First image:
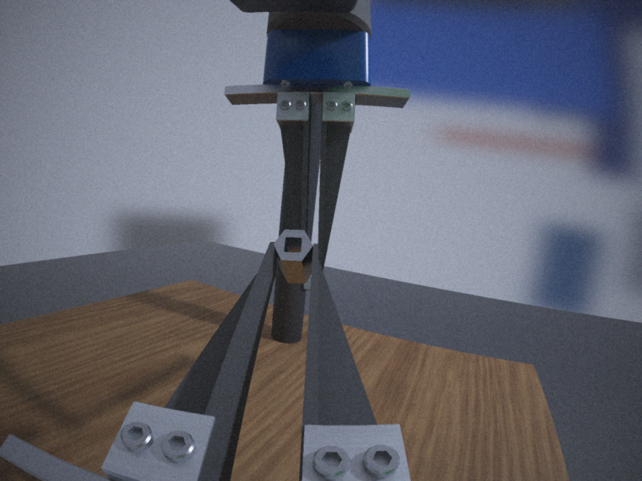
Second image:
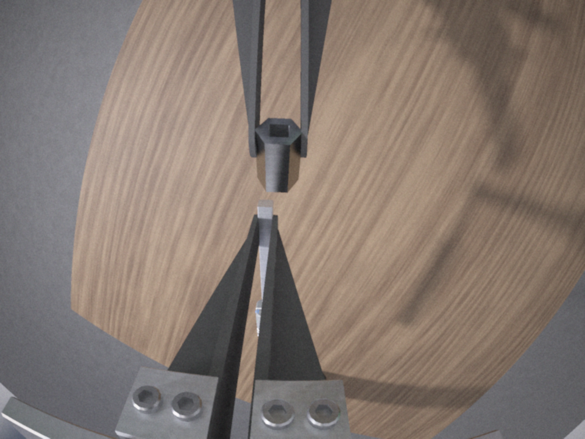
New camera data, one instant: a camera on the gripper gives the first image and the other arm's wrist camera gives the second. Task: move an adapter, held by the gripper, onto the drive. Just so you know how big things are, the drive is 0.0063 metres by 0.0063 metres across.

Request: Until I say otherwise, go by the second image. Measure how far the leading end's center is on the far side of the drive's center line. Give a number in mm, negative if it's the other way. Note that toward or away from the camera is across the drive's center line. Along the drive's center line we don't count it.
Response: -6.5
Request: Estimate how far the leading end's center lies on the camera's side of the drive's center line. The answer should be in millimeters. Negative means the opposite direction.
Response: 6.5
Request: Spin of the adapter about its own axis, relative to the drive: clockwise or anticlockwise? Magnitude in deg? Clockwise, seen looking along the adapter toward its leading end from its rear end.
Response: Clockwise, 0.7°
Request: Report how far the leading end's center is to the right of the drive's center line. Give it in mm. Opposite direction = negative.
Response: 5.0
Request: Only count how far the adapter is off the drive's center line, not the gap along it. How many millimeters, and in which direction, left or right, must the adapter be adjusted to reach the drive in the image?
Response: 5.0 mm, left
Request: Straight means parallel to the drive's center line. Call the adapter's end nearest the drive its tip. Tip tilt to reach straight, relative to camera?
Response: 22.9° toward the camera.
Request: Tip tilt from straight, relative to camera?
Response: 22.9° away from the camera.
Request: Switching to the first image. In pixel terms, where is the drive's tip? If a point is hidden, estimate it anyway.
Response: [310, 282]
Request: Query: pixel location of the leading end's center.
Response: [297, 269]
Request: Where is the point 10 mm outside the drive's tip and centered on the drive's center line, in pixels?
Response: [309, 283]
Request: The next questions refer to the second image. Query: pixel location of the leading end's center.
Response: [277, 179]
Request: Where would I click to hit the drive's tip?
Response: [265, 203]
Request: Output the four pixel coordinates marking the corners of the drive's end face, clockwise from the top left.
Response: [258, 199], [273, 199], [272, 207], [257, 207]
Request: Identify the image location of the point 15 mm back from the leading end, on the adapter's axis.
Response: [278, 150]
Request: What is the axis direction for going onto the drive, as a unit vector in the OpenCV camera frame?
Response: [-0.03, 0.84, 0.54]
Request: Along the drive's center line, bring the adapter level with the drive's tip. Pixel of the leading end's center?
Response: [277, 211]
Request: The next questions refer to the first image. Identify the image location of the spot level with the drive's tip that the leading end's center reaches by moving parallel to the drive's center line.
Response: [299, 270]
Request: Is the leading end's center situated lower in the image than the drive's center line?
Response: No
